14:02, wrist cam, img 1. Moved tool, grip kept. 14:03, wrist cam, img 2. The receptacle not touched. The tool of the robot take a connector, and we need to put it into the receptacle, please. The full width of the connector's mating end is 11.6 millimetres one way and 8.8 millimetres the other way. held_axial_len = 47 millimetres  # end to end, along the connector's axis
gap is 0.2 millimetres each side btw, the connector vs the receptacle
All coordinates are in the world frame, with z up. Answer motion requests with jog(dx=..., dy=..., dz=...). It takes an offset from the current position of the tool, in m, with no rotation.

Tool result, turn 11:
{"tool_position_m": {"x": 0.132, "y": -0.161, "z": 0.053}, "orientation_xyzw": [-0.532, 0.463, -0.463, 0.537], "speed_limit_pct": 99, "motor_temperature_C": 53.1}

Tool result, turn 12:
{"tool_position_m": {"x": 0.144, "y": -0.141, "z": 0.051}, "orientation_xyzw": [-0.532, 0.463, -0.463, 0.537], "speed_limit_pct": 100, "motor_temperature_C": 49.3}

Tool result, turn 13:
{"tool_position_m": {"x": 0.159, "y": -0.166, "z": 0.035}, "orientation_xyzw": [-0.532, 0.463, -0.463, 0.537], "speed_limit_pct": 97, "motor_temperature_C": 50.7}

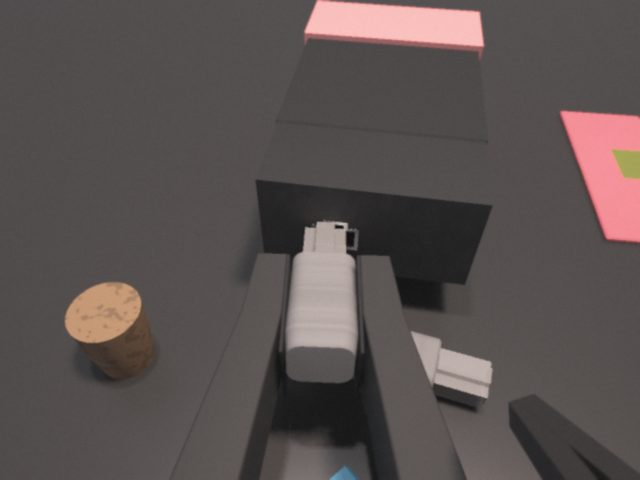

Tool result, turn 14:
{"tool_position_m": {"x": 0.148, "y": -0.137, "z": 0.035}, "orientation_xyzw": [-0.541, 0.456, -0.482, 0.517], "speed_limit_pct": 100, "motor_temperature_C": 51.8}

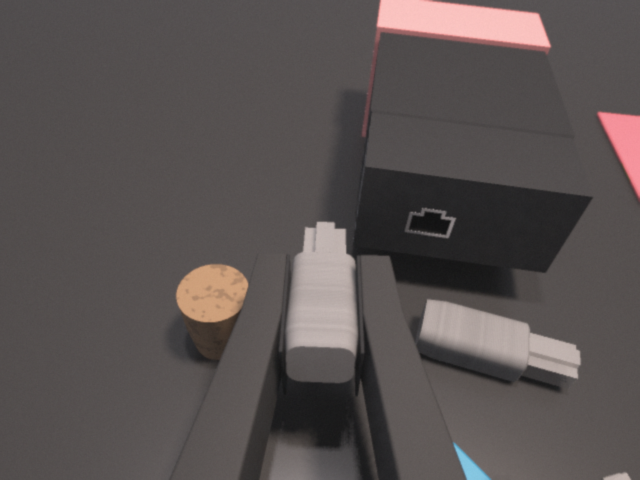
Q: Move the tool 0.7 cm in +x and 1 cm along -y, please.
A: jog(dx=0.007, dy=-0.010, dz=0.000)

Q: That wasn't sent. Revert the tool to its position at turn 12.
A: jog(dx=-0.004, dy=-0.004, dz=0.016)
